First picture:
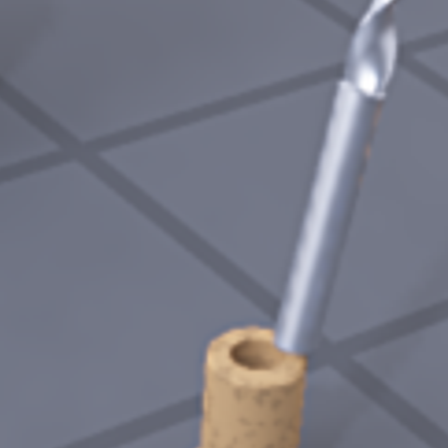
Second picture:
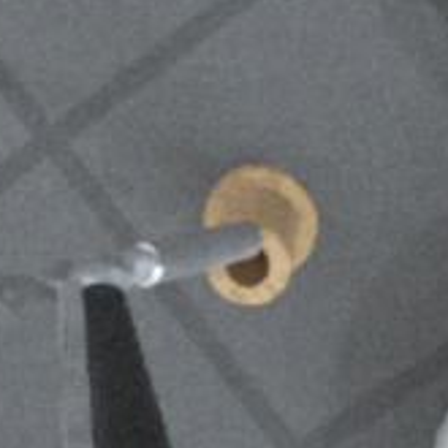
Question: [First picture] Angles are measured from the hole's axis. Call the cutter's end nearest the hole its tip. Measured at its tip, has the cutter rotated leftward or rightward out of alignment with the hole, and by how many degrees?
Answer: Leftward, 9°
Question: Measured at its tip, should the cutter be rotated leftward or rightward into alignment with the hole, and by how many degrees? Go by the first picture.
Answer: Rightward, 9°
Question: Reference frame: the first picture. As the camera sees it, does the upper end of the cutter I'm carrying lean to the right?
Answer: Yes
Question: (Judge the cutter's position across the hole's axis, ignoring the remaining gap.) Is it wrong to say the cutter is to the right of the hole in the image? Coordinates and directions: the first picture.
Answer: No
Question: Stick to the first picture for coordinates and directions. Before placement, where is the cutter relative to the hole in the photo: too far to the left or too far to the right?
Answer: It's too far to the right.
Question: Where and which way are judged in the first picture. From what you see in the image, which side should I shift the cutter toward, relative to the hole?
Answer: The left
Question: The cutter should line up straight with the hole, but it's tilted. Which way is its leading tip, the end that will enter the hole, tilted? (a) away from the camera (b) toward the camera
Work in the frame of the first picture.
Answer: b
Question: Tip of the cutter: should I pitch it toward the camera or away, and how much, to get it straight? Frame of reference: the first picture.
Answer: Away, 19°
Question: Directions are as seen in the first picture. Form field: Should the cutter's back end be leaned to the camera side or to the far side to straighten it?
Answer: The back end should be leaned 19° to the camera side.
